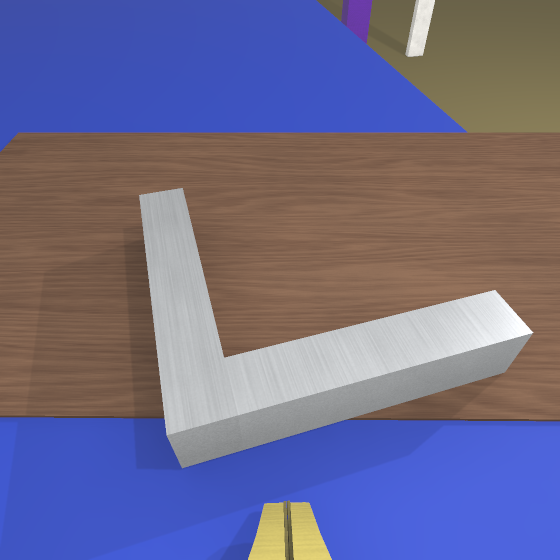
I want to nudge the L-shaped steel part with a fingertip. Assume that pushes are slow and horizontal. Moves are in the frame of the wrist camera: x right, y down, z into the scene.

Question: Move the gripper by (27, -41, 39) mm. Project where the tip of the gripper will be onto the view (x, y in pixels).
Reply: (347, 365)

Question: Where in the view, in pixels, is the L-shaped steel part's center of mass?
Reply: (264, 328)

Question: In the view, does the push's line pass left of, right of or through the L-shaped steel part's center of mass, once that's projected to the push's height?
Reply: Right of it

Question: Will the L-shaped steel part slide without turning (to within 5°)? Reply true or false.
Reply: false

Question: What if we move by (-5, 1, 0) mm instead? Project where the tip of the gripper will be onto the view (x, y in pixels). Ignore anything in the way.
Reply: (273, 513)

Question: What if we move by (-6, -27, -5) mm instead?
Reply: (268, 437)

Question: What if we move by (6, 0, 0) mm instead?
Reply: (304, 511)

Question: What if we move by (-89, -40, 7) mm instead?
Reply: (34, 388)

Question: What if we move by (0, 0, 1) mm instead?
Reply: (286, 510)
